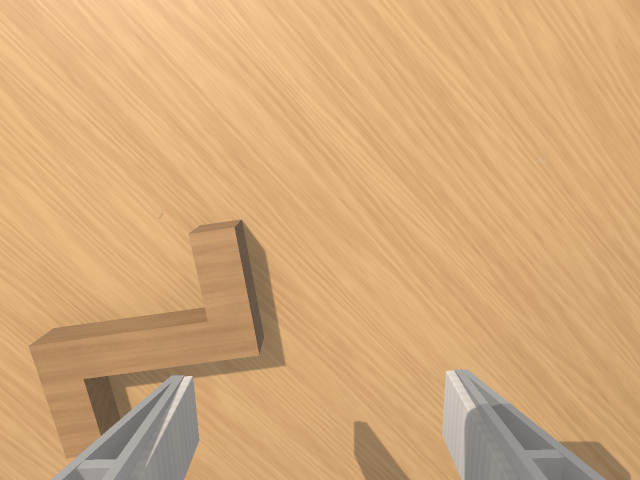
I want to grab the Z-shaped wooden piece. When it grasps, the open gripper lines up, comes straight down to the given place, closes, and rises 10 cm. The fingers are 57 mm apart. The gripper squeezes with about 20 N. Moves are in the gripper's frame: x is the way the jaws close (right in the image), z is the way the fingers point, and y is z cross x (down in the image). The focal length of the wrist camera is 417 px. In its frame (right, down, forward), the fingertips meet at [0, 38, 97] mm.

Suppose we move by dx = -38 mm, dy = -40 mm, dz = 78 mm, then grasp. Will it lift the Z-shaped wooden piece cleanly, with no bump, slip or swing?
No.

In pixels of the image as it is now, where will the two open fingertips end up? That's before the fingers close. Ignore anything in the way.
[146, 195] and [293, 193]

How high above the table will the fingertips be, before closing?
6 mm

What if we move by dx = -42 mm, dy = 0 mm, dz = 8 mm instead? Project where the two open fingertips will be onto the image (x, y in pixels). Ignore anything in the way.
[34, 392] and [264, 387]

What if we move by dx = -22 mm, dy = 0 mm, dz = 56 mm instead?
[177, 312] and [335, 308]
